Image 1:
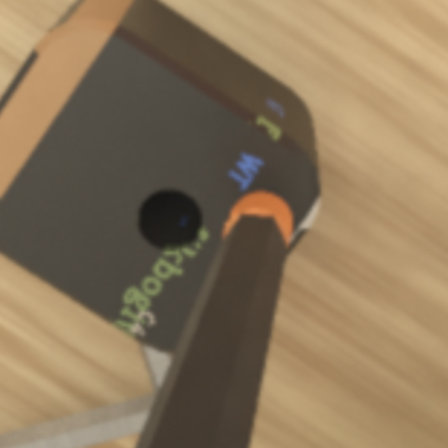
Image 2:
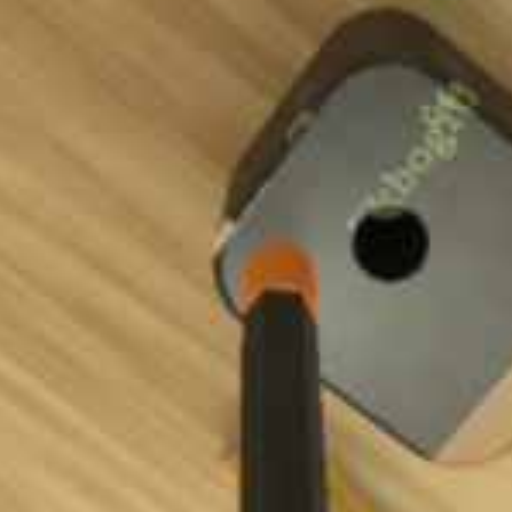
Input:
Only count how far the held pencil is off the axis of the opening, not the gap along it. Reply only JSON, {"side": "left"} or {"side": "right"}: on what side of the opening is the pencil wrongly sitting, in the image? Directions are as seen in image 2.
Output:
{"side": "left"}
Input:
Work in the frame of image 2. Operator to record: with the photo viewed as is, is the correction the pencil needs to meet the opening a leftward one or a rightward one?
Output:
Rightward
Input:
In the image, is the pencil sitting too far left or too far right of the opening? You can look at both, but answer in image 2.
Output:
Left
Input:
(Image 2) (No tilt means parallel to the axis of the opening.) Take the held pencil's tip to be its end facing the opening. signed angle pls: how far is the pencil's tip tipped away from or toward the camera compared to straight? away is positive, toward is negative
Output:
-8°
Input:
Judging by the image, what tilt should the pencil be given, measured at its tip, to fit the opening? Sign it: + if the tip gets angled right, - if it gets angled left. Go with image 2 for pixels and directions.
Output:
3°
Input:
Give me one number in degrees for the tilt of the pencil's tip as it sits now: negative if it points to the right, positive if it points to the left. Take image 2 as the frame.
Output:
+3°
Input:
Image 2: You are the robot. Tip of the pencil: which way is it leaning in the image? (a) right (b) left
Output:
b
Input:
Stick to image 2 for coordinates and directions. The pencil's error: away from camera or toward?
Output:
Away from the camera.
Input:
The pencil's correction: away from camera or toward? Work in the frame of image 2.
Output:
Toward the camera.
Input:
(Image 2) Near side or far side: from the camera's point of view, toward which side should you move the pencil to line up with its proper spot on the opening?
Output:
Near side
